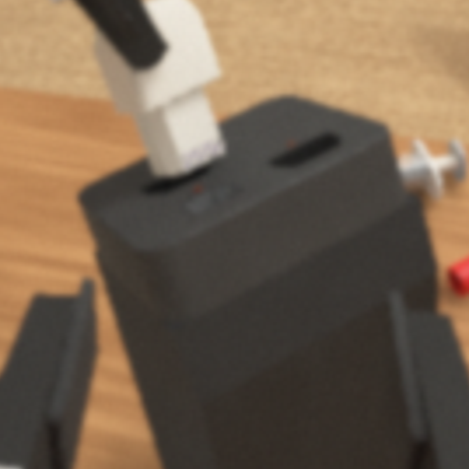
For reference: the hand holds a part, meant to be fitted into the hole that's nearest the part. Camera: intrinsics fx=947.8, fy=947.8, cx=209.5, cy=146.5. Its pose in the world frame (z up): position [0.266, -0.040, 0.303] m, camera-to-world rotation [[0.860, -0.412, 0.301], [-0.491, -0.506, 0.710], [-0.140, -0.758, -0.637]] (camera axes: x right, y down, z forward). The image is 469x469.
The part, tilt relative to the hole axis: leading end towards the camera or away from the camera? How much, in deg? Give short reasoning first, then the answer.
If it were straight, the part would be seen about 69° from end-on
It's seen about 77° from end-on
Its rear end leans 77 - 69 = 8° away from the camera, so its leading end points towards the camera
So: 8 degrees towards
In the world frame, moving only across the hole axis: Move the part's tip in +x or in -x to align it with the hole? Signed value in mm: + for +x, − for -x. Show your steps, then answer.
Move right ≈ -5.0 mm, along [0.96, -0.27, 0.10]
Move away from the camera ≈ 1.0 mm, along [0.29, 0.89, -0.34]
x: -5.0 × 0.96 + 1.0 × 0.29 = -4.5 mm
So: -4.5
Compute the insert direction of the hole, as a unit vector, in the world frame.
[0.00, -0.36, -0.93]
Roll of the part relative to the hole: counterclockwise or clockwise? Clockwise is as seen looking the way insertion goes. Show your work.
Across its leading end, its midline runs from [166, 176] to [221, 146]
Matched to the hole, that would run from [162, 175] to [225, 147]
So it's rolled about 13° counterclockwise
So: counterclockwise
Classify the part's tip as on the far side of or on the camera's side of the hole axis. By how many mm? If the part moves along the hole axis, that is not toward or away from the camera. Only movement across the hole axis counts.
Hard to tell from this view: probably between 7.0 mm to the camera's side and 4.0 mm to the far side. I'd look again from closer, or from another side.
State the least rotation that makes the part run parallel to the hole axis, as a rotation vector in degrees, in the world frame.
[8, -1, 0]
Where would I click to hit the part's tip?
[194, 161]
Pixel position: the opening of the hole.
[178, 178]
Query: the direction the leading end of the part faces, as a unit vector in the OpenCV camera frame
[0.34, 0.91, 0.22]
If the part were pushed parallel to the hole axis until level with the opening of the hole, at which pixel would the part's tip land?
[198, 173]
